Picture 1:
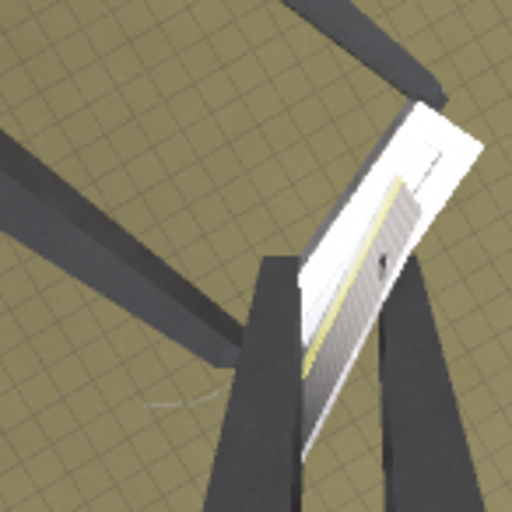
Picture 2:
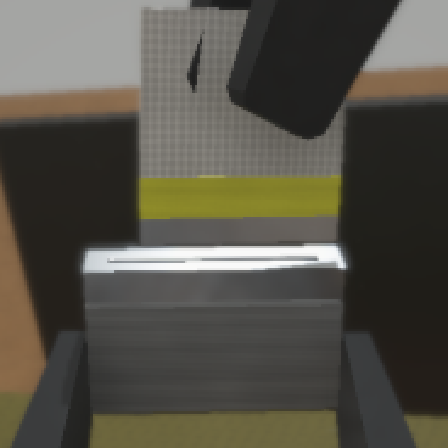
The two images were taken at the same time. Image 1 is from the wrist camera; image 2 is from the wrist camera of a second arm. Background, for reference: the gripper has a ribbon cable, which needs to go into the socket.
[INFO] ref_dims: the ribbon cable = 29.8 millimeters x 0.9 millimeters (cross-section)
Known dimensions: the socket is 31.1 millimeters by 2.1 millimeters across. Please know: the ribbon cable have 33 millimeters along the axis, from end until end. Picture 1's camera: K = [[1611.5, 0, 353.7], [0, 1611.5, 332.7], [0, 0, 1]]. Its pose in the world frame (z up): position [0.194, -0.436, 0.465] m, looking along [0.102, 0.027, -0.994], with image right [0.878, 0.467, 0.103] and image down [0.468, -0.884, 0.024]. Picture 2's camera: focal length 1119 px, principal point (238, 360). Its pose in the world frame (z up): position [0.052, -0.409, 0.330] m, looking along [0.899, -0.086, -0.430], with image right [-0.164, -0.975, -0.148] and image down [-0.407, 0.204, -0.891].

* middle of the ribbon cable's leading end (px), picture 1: (341, 284)
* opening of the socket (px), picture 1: (359, 256)
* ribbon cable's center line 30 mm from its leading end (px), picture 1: (356, 340)
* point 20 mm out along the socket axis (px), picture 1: (366, 276)
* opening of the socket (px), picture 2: (213, 258)
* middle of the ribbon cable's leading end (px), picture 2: (239, 242)
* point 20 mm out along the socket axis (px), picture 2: (212, 125)
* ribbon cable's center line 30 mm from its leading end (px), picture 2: (247, 34)
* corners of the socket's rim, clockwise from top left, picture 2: (109, 258), (315, 255), (317, 259), (109, 262)
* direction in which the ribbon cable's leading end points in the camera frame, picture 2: [-0.03, 0.93, 0.36]
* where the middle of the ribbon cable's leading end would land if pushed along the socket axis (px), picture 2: (239, 258)
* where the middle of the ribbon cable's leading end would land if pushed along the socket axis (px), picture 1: (340, 281)

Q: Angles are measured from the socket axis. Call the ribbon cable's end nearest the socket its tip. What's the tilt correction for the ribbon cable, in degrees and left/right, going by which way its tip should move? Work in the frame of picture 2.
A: 1.7° right

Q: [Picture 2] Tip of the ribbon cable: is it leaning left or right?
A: Left.

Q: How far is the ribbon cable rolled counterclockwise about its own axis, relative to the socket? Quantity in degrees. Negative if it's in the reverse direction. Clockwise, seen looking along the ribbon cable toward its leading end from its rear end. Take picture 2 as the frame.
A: 8.6

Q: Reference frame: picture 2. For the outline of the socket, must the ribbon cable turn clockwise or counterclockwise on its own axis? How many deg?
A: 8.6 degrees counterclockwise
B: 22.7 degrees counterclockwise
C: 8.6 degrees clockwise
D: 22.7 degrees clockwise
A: C

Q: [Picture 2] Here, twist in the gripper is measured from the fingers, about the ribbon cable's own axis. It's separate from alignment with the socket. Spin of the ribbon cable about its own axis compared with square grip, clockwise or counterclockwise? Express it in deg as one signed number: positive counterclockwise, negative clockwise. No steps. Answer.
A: -27.1

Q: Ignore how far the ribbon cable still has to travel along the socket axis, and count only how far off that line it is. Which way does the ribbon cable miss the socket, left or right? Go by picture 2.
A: right

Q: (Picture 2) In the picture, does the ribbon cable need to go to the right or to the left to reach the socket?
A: It needs to go to the left.
